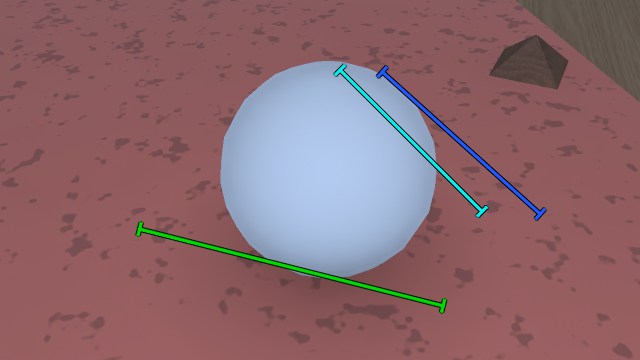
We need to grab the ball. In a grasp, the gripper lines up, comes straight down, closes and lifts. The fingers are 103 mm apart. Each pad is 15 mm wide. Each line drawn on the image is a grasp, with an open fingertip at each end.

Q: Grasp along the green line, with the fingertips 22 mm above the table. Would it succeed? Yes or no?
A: No
